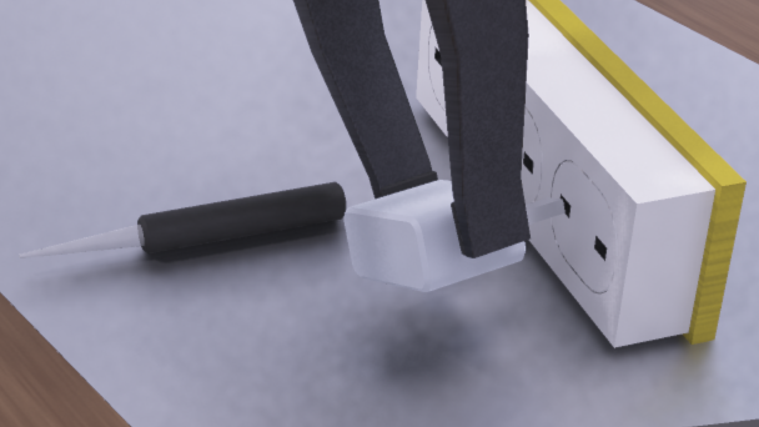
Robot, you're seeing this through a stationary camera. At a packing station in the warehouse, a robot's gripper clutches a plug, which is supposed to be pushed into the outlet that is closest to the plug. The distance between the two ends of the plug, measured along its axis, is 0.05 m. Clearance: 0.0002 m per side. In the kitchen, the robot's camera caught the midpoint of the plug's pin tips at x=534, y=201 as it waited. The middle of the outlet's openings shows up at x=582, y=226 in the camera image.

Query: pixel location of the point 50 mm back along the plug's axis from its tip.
x=383, y=249
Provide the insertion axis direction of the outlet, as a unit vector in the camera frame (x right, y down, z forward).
[0.95, -0.18, 0.24]
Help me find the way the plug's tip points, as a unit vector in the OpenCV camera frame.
[0.87, -0.28, 0.40]
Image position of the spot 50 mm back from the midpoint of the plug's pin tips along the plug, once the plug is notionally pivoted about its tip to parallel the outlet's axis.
x=366, y=231
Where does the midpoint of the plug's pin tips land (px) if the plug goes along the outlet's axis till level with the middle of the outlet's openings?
x=565, y=196
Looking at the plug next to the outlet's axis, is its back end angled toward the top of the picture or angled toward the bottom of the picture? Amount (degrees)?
down, 6 deg
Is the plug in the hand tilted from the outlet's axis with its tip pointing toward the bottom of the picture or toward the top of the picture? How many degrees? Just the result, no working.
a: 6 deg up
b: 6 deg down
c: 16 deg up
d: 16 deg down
a
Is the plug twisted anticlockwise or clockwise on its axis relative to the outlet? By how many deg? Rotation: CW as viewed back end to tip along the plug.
anticlockwise, 25 deg
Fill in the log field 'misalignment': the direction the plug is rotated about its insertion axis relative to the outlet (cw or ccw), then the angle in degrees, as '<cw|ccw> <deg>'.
ccw 25
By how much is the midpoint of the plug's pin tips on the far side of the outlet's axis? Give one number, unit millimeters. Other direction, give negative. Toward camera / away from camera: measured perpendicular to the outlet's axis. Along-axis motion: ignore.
+7.4
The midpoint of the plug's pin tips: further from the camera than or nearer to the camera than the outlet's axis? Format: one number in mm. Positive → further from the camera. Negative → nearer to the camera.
+7.4
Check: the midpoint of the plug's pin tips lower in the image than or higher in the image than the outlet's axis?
higher
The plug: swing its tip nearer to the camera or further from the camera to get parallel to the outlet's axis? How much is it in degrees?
nearer, 10 deg
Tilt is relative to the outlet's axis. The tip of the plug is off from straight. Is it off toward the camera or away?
away
